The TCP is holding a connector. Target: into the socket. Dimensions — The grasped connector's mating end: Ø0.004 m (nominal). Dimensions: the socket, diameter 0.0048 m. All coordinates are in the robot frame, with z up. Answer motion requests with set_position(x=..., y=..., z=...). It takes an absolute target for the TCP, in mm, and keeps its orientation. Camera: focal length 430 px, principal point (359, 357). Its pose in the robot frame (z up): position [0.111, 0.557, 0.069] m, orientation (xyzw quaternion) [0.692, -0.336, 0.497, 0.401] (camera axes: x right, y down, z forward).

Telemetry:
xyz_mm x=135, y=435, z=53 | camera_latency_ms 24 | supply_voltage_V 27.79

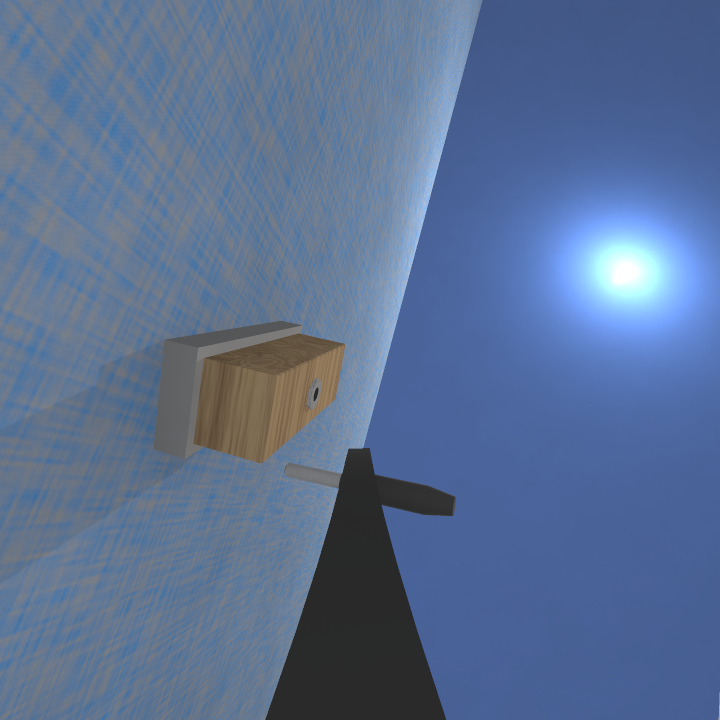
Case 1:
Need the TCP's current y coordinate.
435 mm

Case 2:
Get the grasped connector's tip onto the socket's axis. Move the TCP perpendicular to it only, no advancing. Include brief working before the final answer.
Now at x=135, y=435, z=53
Move by x=27, y=-8, z=0
x: 135 + 27 = 162
y: 435 - 8 = 427
z: 53 + 0 = 53
Answer: set_position(x=162, y=427, z=53)

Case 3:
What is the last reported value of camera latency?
24 ms

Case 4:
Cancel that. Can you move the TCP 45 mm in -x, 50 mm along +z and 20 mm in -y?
set_position(x=90, y=415, z=103)
